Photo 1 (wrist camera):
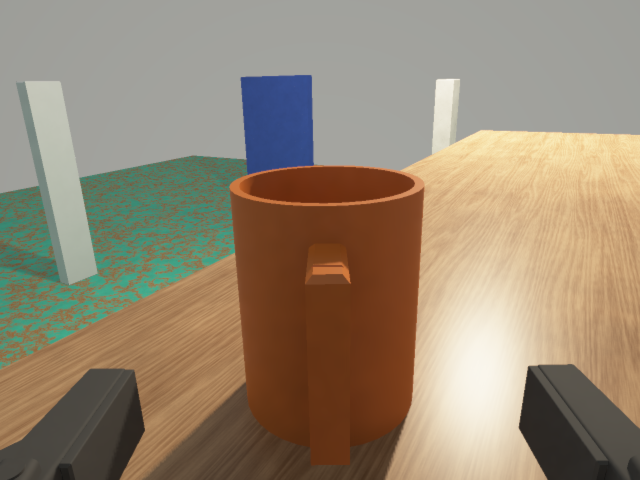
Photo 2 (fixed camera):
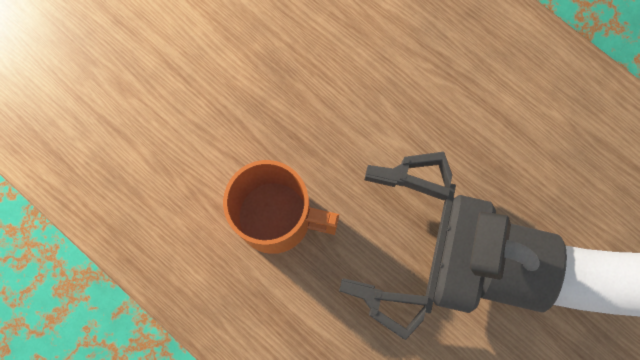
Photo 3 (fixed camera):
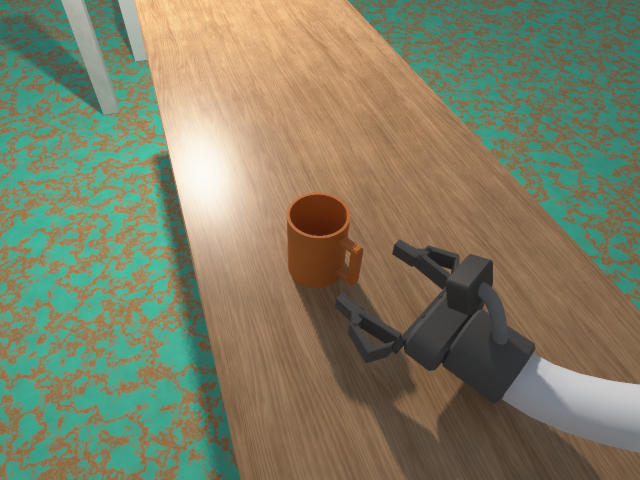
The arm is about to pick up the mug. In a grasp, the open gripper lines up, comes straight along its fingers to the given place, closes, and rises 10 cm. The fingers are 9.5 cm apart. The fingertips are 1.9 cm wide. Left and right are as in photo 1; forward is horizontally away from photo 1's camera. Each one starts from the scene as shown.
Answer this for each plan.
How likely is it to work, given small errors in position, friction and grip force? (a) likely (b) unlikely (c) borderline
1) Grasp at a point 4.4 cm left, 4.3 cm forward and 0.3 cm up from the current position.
b
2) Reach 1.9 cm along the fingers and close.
a
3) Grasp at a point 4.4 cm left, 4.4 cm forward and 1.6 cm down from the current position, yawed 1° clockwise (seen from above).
b
